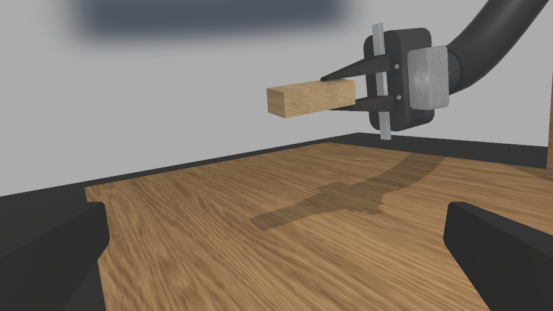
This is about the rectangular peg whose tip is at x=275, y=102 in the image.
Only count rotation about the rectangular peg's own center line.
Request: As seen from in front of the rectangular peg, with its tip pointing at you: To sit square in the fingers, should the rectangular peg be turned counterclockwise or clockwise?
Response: Counterclockwise
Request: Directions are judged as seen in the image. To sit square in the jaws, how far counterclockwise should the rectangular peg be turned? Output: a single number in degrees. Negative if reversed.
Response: +9.3
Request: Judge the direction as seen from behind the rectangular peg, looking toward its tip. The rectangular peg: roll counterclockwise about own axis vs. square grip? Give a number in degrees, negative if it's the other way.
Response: +9.3
